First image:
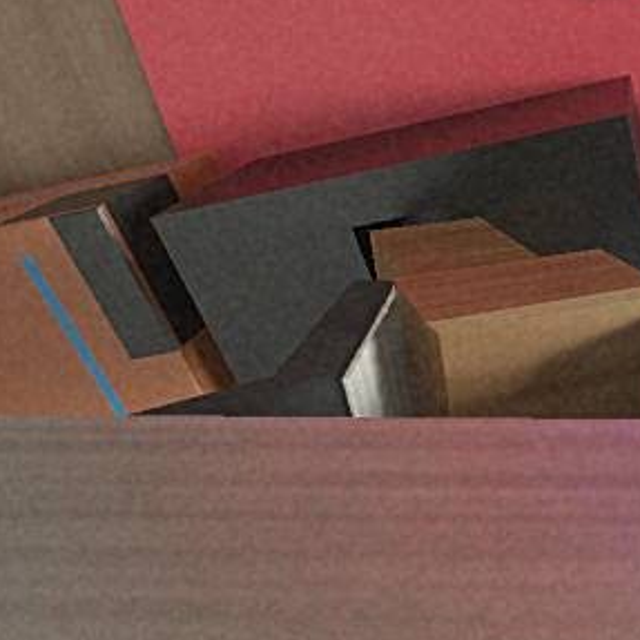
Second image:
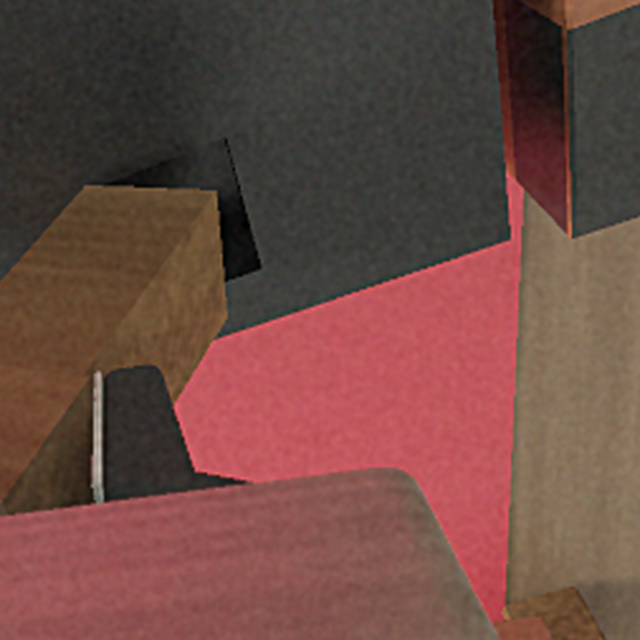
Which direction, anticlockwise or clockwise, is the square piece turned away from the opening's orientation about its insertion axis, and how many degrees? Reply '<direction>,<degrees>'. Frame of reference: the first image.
clockwise,12
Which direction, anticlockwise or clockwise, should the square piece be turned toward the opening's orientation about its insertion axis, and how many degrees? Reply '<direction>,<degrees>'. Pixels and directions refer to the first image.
anticlockwise,12
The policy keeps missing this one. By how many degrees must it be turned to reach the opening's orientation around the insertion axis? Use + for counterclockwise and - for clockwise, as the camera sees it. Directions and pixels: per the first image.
12°
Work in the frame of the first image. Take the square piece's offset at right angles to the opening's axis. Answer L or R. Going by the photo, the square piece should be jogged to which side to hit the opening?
L
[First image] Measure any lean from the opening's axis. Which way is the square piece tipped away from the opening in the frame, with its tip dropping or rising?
dropping
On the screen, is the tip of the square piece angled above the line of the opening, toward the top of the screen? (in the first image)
No
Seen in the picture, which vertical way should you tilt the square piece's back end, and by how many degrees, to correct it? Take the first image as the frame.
Down, 5°
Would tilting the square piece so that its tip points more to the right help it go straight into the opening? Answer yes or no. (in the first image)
yes
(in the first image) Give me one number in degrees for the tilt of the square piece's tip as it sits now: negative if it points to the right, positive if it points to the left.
+27°
